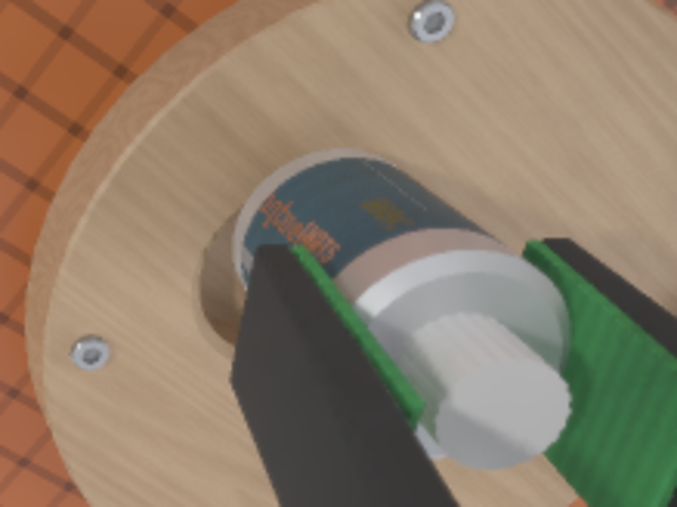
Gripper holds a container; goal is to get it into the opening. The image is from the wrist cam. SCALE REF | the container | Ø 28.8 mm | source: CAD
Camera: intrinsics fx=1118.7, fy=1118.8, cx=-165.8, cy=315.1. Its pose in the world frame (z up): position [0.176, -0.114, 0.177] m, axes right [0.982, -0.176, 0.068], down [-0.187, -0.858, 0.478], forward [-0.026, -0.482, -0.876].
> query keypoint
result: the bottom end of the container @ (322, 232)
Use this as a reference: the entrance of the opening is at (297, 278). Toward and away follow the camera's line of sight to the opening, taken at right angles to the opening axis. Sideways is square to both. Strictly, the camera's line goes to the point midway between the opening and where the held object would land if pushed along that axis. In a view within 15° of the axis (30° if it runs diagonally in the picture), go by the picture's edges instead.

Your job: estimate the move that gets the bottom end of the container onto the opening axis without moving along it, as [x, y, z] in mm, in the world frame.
[-1.8, -10.2, 0.0]
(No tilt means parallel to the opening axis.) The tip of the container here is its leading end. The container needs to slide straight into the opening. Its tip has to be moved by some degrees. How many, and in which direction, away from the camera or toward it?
8 degrees, toward the camera.
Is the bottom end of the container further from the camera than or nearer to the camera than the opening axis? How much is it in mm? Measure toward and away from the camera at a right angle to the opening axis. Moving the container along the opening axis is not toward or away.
6.9 mm nearer
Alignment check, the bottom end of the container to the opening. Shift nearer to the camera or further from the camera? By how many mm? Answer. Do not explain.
6.9 mm further
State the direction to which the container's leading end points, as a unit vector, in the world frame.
[0.11, -0.09, -0.99]
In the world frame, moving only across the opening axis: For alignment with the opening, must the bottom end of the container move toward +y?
No
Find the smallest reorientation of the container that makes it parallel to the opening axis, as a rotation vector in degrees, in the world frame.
[5, 6, 0]
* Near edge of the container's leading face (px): (271, 182)
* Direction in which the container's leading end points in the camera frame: [0.05, -0.42, 0.91]
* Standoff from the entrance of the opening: 4.4 mm
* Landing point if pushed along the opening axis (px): (309, 221)
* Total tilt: 8°
